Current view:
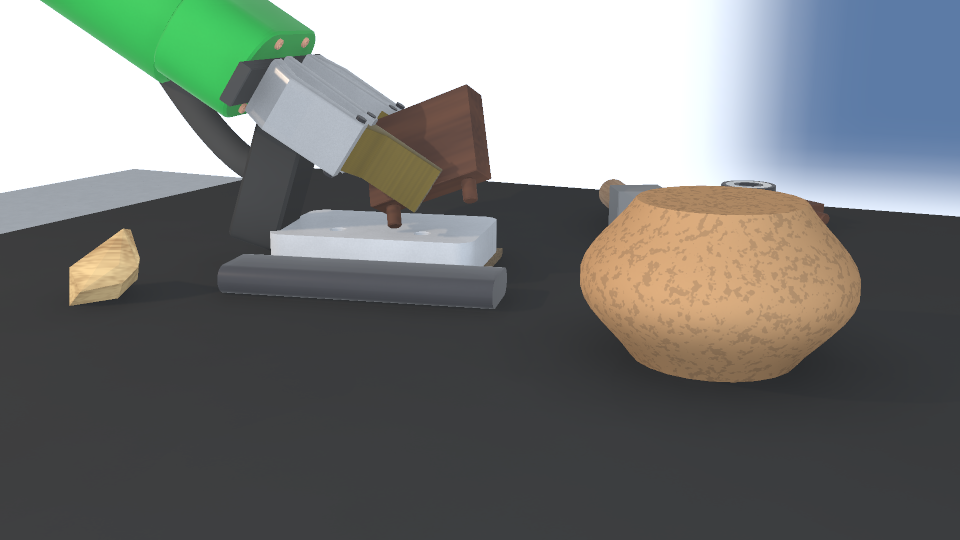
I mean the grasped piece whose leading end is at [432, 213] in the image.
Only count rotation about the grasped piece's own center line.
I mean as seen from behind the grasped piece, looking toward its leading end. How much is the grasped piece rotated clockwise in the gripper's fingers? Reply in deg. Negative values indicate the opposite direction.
15

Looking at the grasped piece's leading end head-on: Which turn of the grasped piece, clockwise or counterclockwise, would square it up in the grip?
clockwise

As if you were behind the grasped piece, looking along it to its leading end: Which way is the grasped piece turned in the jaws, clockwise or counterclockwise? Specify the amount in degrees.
15° clockwise
